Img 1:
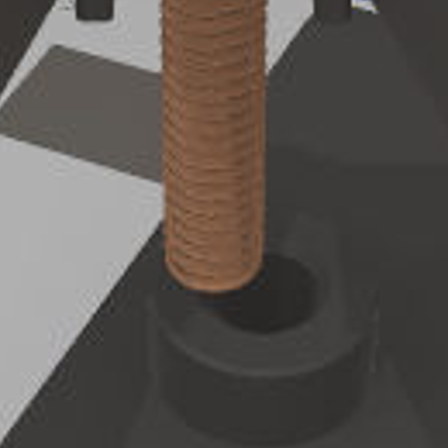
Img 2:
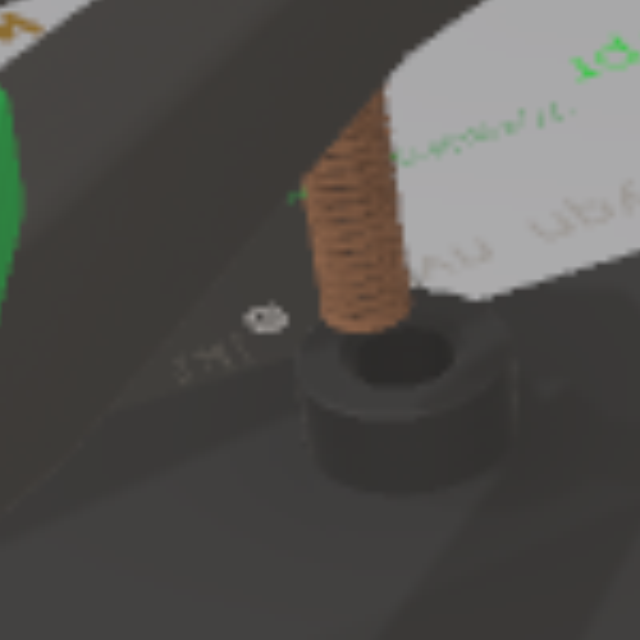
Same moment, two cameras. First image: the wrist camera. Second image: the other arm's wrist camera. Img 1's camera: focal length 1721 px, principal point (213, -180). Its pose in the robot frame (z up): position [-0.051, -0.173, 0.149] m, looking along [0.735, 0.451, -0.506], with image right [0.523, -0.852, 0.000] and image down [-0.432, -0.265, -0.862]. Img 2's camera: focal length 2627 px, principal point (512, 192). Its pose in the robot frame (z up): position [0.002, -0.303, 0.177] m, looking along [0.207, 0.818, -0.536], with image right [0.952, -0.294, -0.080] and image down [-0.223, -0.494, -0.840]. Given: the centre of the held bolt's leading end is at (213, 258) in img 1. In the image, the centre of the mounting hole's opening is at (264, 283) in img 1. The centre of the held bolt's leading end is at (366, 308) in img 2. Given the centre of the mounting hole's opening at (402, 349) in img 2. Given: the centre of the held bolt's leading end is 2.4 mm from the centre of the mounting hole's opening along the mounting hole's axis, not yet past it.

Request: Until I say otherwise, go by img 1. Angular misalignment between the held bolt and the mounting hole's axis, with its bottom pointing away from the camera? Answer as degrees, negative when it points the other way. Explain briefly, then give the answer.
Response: If it were straight, the held bolt would be seen about 45° from end-on
It's seen about 45° from end-on
Its top leans 45 - 45 = 0°
Answer: 0

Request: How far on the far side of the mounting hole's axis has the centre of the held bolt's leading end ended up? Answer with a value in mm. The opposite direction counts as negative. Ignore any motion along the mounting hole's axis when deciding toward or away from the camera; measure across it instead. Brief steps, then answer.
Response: Img 1: bottom at (213, 258), mounting hole at (264, 283)
Img 2: bottom at (366, 308), mounting hole at (402, 349)
Let g be the gap along the axis, d the offset away from img 1's camera, and s the offset to the right in img 1
s ≈ -4.1 mm
In img 1 it looks 1.8 mm out along the axis: 0.7 g + 0.71 d + 0.01 s = 1.8
In img 2 it looks -2.6 mm across the axis (right is positive): 0.75 d + 0.66 s = -2.6
Solving: g = 2.5 mm, d = 0.1 mm
Answer: 0.1
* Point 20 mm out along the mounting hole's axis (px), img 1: (268, 88)
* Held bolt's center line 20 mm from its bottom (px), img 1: (213, 60)
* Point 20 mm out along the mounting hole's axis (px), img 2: (376, 148)
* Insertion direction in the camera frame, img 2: [0.08, 0.84, 0.54]
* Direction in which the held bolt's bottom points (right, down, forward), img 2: [0.08, 0.84, 0.54]
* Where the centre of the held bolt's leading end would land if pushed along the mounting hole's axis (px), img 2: (370, 331)
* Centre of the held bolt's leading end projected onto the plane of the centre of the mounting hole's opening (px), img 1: (213, 281)
